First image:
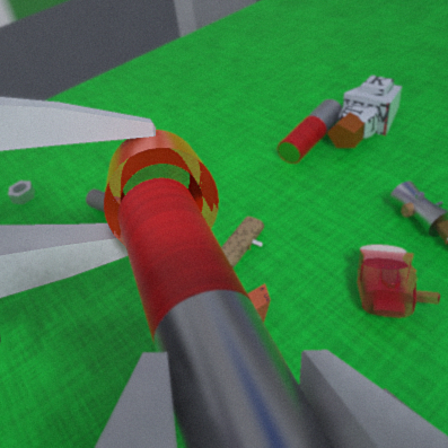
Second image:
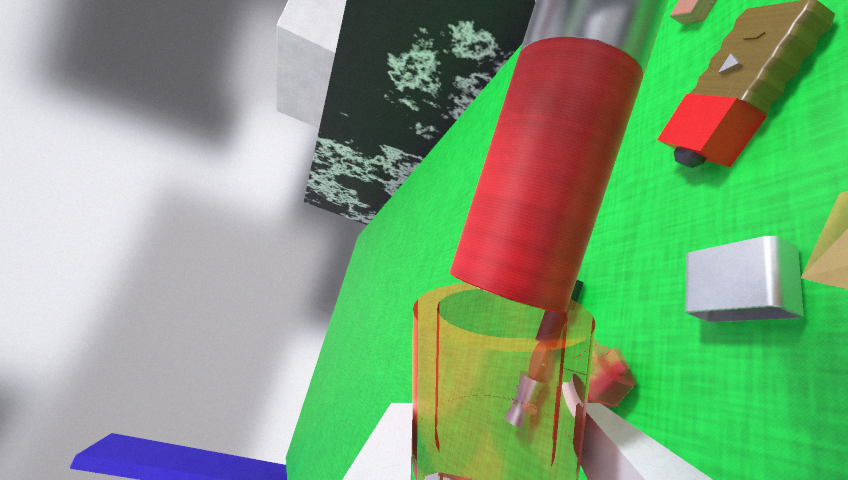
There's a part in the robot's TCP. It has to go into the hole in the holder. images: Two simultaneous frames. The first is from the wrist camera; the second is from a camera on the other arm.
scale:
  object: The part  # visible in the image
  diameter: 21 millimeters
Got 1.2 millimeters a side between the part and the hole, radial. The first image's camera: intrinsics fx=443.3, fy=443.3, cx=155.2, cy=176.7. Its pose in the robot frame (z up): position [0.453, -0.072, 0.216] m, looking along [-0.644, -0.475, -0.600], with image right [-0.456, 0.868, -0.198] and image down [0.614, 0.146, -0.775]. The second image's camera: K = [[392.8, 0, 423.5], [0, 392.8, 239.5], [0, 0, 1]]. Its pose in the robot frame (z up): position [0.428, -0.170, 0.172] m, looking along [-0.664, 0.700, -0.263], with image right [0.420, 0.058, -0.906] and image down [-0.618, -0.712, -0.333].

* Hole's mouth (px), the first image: (161,204)
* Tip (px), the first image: (155,210)
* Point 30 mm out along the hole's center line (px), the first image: (172,247)
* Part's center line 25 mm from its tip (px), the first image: (182,274)
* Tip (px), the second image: (505,292)
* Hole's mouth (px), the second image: (500,309)
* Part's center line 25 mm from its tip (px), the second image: (549,157)
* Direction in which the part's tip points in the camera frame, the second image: [-0.30, 0.95, 0.03]
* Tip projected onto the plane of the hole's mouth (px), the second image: (504,313)
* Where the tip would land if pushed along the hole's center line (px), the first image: (154,205)
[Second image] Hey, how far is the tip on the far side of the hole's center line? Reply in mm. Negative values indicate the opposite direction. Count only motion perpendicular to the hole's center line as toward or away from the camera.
-1.9
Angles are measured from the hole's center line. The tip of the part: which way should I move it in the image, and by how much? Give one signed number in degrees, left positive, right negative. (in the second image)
-14°
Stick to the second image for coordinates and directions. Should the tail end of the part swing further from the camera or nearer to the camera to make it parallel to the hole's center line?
Nearer
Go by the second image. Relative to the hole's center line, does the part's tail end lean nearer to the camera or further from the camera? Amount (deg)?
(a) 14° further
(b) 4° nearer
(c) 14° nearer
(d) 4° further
a
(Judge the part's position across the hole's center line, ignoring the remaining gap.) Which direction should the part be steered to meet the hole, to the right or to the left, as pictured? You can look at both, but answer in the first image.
It should be steered to the right.
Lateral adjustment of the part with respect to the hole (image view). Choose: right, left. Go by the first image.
Right
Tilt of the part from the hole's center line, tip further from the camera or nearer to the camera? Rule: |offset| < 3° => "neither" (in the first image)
Nearer
